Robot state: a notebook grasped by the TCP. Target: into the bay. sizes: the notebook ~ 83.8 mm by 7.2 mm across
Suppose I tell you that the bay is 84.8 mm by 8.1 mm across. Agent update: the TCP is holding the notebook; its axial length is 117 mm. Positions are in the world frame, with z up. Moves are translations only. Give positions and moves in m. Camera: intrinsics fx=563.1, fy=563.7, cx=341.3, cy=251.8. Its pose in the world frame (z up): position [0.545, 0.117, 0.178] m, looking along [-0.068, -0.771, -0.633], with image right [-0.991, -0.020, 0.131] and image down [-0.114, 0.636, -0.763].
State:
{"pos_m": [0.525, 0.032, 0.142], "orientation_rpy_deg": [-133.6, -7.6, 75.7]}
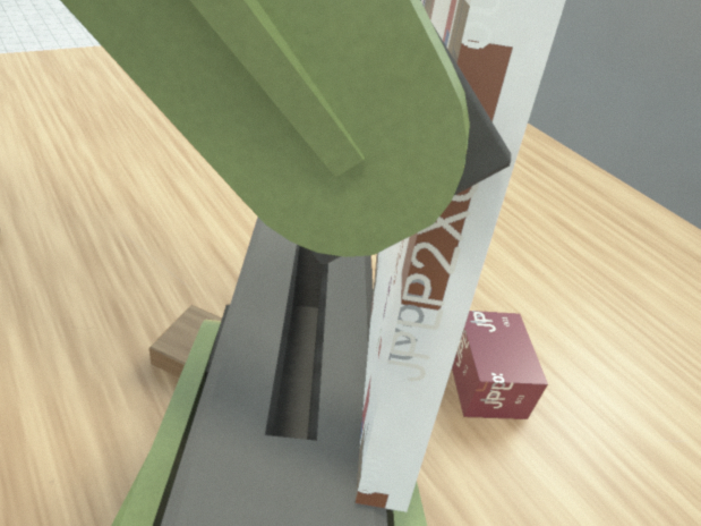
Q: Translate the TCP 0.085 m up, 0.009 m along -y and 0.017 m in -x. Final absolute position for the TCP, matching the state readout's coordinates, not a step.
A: [0.508, 0.023, 0.227]
